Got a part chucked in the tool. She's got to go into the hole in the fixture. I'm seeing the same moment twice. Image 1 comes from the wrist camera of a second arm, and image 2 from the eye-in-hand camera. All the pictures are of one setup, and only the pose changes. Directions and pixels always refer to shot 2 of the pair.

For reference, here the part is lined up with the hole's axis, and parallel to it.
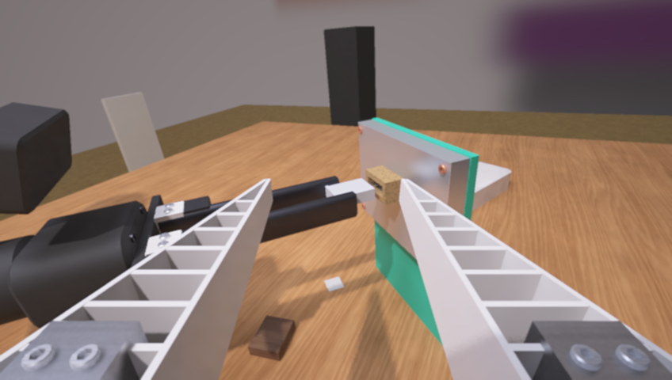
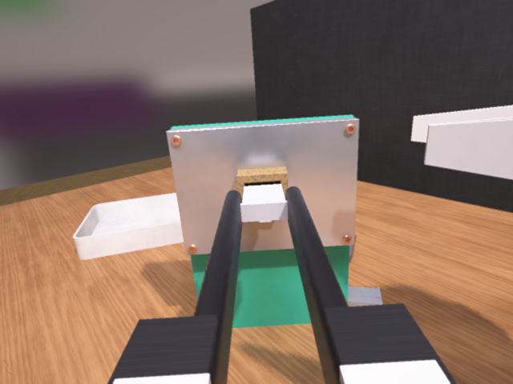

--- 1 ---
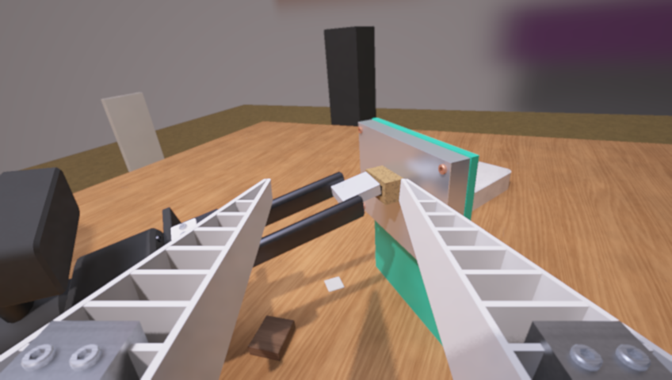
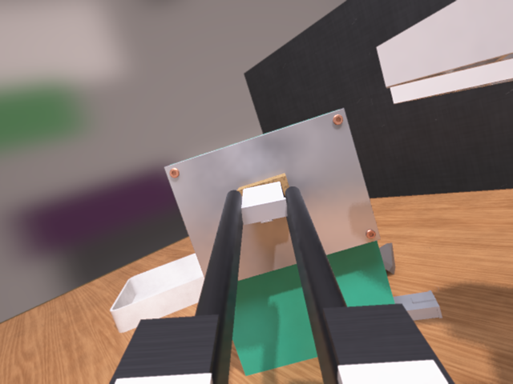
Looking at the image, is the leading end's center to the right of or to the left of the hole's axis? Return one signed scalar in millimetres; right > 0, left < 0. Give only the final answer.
-1
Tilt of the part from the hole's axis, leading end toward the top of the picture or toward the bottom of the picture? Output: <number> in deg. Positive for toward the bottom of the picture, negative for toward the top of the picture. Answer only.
-11
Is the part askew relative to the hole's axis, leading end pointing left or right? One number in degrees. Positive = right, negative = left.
-3
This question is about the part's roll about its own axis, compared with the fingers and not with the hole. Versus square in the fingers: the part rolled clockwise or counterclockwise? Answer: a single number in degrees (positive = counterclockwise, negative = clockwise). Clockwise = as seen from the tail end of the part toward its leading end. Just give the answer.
8
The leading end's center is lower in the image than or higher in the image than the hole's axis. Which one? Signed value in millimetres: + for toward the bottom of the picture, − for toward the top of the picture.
-3
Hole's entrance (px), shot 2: (265, 197)
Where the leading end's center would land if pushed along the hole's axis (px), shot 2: (263, 191)

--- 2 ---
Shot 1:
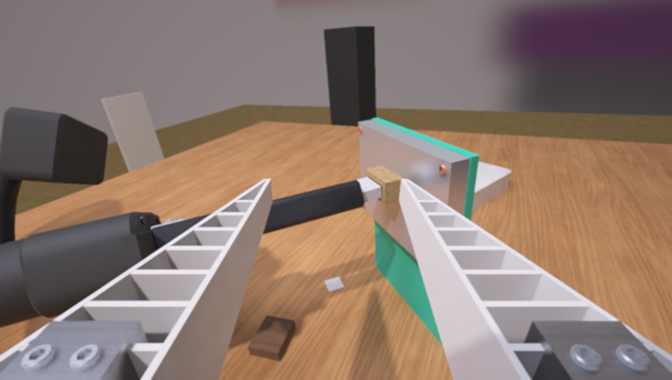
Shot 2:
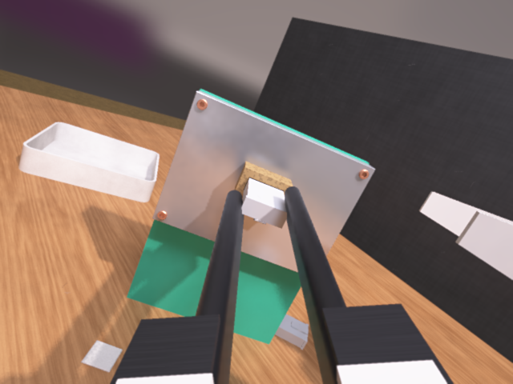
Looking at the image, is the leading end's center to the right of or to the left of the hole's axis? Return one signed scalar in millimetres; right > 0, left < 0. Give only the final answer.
0
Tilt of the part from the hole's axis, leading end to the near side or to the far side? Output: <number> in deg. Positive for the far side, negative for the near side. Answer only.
-2
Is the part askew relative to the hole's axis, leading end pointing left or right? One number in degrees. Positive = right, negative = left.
1
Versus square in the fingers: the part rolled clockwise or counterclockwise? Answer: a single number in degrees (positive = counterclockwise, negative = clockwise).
-27
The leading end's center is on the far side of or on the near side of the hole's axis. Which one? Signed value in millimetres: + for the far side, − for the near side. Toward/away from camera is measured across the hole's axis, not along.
0
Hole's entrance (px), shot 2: (263, 190)
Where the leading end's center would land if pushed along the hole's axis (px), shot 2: (263, 190)

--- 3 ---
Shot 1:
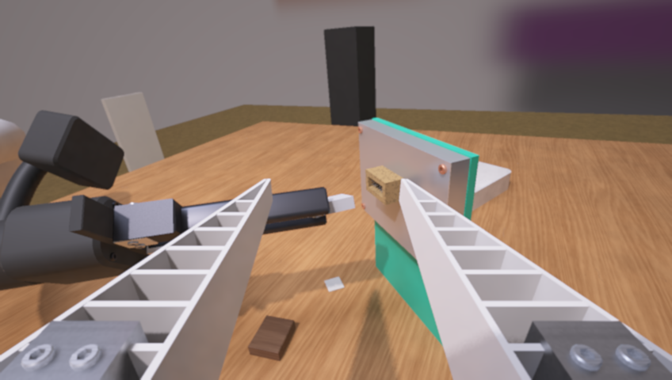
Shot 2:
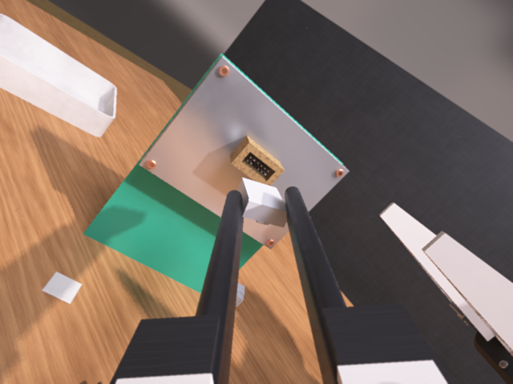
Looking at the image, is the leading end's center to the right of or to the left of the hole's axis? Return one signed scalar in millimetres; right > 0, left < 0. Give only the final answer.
-5
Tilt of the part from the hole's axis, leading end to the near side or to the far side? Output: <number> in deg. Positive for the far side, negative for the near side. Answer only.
1
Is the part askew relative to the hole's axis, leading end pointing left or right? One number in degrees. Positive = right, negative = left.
-2
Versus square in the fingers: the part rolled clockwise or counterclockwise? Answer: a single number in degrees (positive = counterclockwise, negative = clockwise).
-26
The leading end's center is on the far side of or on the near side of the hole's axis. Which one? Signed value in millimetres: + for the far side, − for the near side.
3
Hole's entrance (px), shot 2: (258, 167)
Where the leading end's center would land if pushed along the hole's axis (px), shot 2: (251, 173)

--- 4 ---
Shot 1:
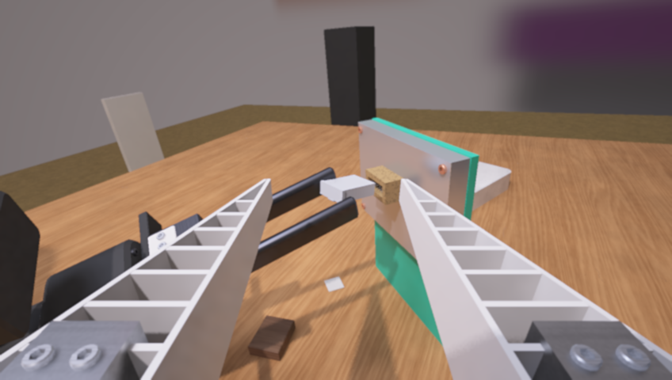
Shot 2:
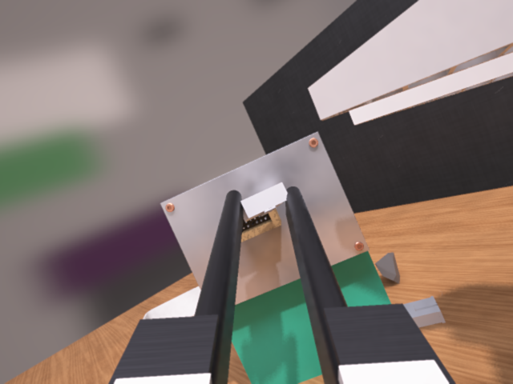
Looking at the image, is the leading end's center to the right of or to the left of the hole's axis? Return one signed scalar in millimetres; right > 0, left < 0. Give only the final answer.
4
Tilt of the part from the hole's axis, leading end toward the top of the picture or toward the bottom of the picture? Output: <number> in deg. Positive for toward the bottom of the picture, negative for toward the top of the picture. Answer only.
15
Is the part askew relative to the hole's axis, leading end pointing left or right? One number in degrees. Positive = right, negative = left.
-11
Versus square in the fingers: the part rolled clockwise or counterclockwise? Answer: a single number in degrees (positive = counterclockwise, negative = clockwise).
22
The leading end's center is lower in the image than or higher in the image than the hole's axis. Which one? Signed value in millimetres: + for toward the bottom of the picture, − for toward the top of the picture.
-11
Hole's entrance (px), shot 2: (253, 221)
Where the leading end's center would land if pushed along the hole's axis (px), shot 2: (260, 204)

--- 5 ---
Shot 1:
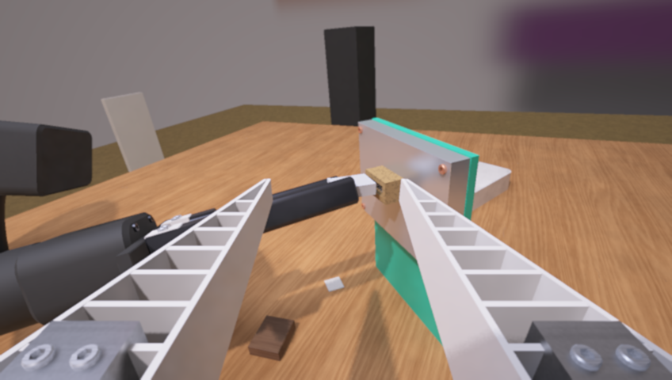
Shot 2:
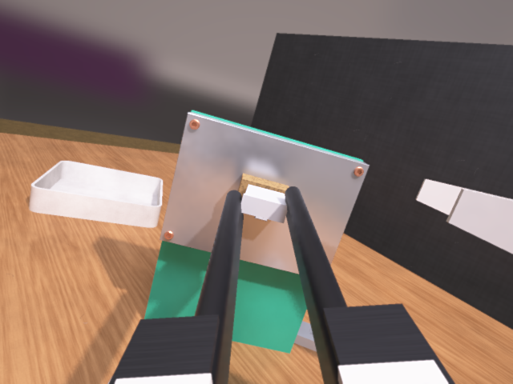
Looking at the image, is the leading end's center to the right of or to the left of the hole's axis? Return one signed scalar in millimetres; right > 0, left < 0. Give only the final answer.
1
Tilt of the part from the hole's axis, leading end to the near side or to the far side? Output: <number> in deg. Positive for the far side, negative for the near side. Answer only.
5
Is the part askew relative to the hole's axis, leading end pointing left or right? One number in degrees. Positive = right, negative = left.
3
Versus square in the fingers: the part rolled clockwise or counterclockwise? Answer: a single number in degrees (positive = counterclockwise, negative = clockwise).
-18
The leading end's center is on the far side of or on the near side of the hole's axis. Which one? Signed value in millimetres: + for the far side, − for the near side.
-3
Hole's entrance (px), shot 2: (262, 199)
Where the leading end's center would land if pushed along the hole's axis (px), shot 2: (264, 194)
